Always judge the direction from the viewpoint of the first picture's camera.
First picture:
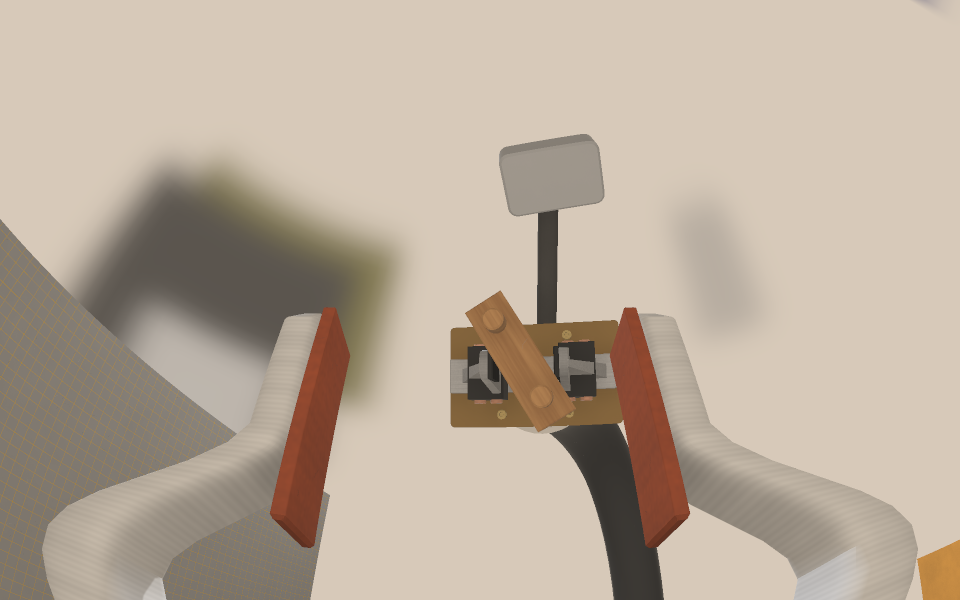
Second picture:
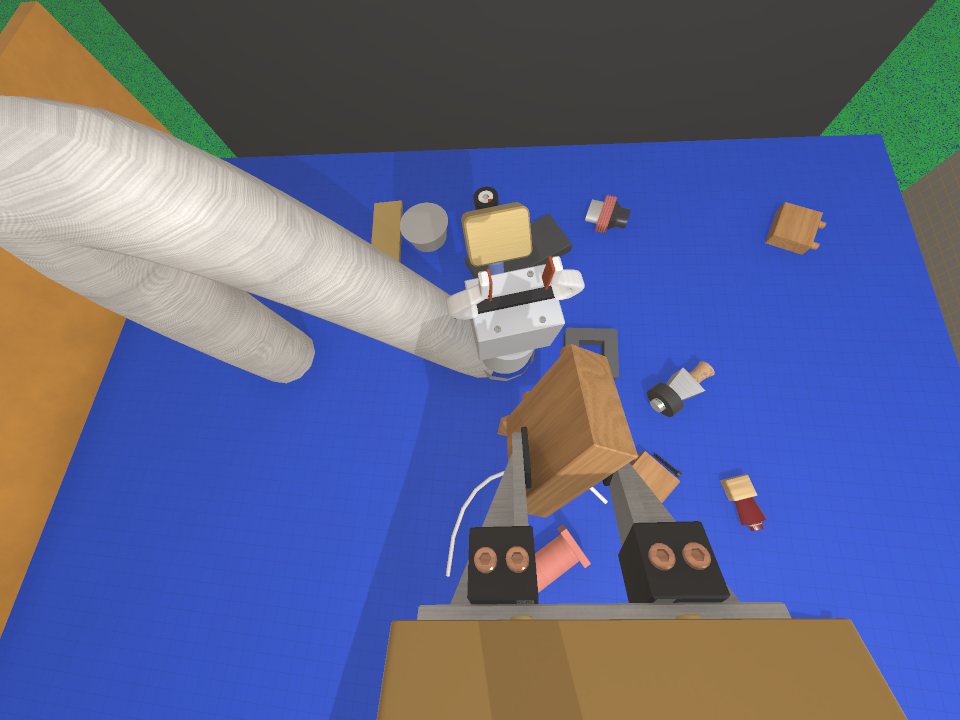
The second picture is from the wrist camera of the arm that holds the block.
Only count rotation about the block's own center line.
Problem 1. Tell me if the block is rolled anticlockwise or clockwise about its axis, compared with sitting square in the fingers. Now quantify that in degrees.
31° anticlockwise
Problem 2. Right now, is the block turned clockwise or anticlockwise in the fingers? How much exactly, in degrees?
31° anticlockwise
